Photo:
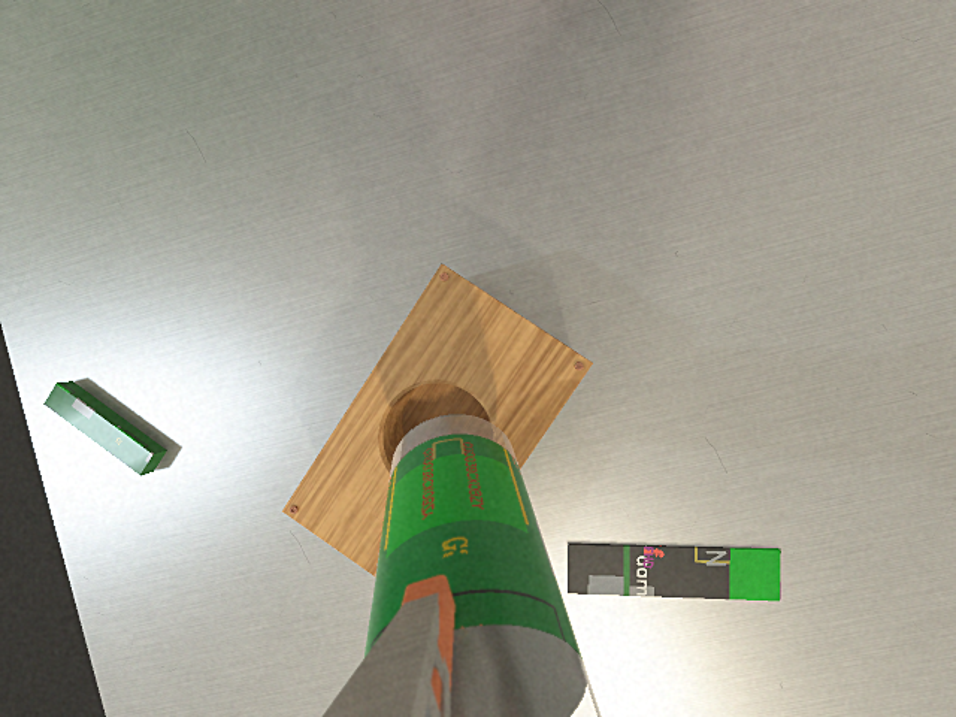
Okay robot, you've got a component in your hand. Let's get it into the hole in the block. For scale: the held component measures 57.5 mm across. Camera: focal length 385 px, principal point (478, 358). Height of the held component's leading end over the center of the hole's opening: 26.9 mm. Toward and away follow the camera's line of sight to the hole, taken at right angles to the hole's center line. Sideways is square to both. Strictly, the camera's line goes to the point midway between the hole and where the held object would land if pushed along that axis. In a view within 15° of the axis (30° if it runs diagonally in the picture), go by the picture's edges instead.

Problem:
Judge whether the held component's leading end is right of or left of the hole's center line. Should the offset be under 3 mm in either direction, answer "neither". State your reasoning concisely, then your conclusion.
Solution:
Leading end at (454, 464), hole at (437, 439)
Gap along the axis ≈ 26.9 mm
Pushed straight in, it lands at (460, 449)
Its miss has a component of 25.4 px right
Scale that way ≈ 1.85 px/mm
Offset = 25.4 / 1.85 = 13.7 mm
Answer: Right

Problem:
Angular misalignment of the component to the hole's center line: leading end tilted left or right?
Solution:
Left

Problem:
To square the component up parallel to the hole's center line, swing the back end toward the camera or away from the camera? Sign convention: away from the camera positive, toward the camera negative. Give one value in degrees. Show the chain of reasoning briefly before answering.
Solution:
Leading end at (454, 464)
50 mm back along its center line: (462, 555)
If it were straight, that would be at (435, 509)
The difference has a component of 31.0 px away from the camera
At about 2.8 px/mm, that's 31.0 / 2.8 = 11.1 mm
Its back end leans asin(11.1 / 50) = 13° that way, so its leading end points toward the camera
Answer: -13

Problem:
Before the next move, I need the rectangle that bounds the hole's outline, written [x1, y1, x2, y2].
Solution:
[381, 383, 493, 495]

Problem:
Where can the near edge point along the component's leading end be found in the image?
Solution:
(484, 421)

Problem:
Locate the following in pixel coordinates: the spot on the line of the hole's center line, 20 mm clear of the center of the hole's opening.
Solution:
(430, 449)

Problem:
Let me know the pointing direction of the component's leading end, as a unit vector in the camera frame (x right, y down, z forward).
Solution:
[-0.12, -0.38, 0.92]

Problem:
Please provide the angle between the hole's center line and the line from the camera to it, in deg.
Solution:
17°

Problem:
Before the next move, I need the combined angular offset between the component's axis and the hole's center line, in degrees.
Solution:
23°
